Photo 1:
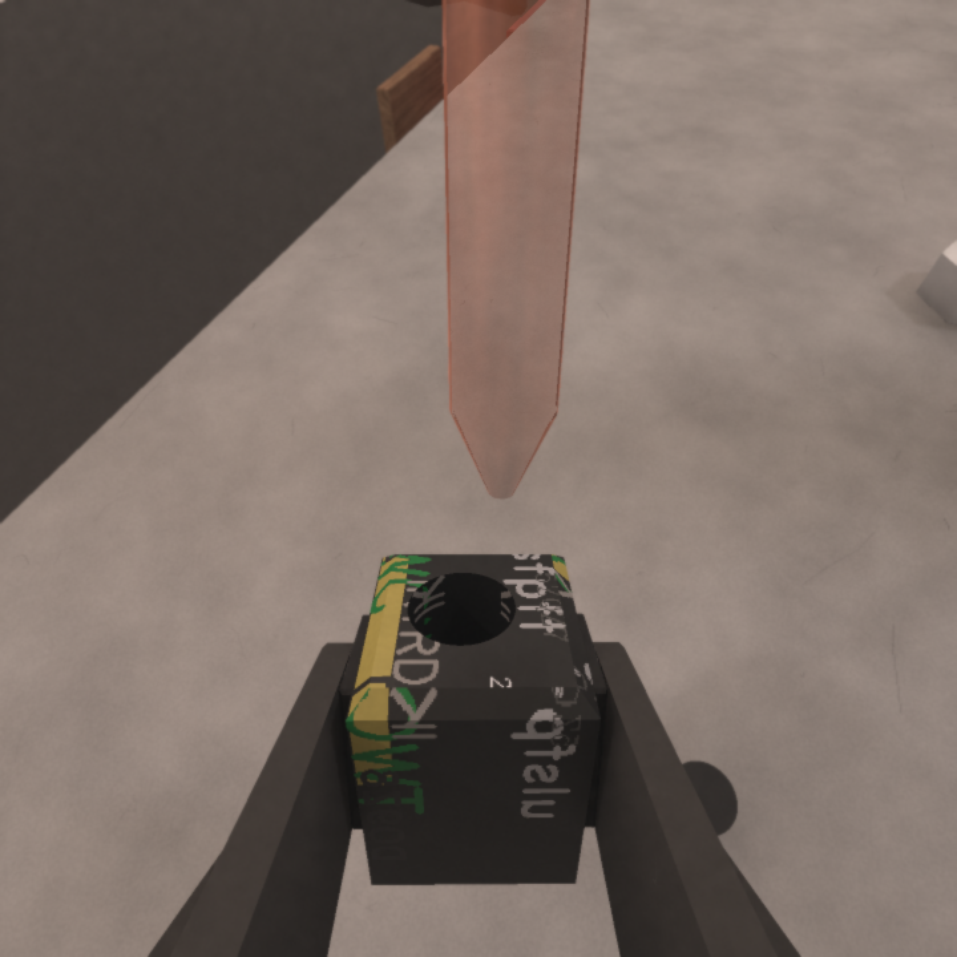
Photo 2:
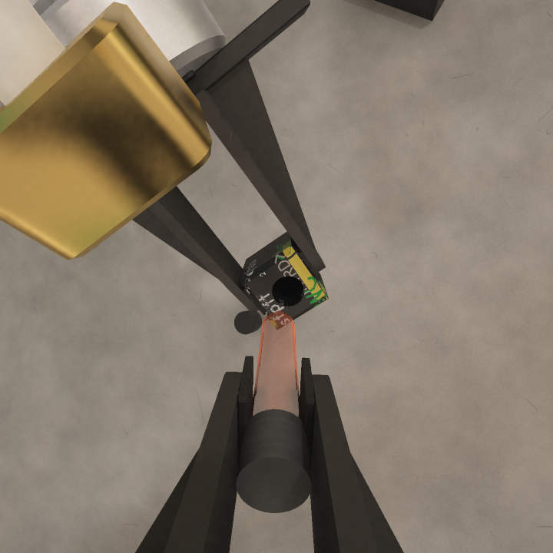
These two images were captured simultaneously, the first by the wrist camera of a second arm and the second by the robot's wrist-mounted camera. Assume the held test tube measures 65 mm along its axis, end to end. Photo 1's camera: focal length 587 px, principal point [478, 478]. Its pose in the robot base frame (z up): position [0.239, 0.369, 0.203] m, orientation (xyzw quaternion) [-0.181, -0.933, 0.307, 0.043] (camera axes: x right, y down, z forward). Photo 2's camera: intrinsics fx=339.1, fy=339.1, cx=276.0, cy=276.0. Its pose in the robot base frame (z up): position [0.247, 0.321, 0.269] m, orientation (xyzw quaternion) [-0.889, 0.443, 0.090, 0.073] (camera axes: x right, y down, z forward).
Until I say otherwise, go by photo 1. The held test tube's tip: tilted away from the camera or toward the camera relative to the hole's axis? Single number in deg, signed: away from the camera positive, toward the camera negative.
0

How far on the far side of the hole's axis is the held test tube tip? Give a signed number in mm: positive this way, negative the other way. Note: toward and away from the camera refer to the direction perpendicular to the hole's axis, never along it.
0.0
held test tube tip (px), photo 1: [501, 492]
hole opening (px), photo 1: [461, 606]
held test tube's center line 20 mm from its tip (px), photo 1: [506, 294]
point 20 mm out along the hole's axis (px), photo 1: [459, 452]
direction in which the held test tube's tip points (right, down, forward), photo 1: [-0.01, 0.87, 0.48]
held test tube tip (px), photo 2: [278, 314]
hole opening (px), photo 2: [288, 291]
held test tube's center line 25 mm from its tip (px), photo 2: [277, 353]
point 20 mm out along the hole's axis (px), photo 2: [289, 313]
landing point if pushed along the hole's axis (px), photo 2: [279, 297]
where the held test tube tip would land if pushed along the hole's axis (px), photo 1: [498, 606]

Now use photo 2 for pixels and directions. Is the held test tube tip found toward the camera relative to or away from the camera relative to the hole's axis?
away

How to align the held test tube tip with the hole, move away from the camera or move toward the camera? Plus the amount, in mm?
2.3 mm toward
